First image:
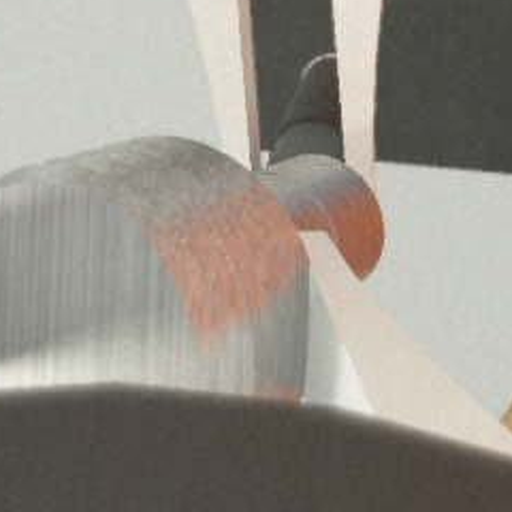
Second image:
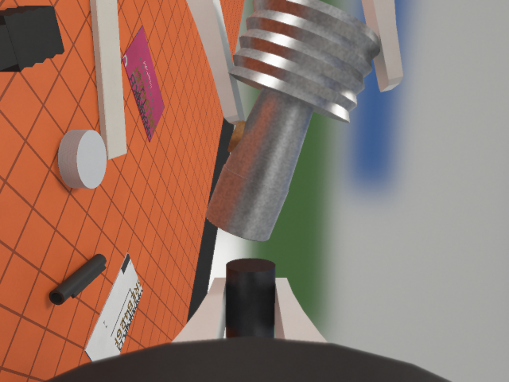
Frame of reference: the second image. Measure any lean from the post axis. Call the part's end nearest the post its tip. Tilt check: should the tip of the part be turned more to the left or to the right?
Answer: right
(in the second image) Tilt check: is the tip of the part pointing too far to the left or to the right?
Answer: left
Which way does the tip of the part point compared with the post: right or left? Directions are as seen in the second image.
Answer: Left
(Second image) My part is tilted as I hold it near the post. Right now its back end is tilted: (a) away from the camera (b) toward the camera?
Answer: b
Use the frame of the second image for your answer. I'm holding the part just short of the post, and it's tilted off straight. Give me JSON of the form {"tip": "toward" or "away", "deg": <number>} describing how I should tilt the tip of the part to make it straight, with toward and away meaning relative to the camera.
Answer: {"tip": "toward", "deg": 5}
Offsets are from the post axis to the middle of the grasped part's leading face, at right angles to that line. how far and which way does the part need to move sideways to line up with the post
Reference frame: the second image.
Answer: 5 mm right
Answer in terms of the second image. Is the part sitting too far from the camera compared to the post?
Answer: No
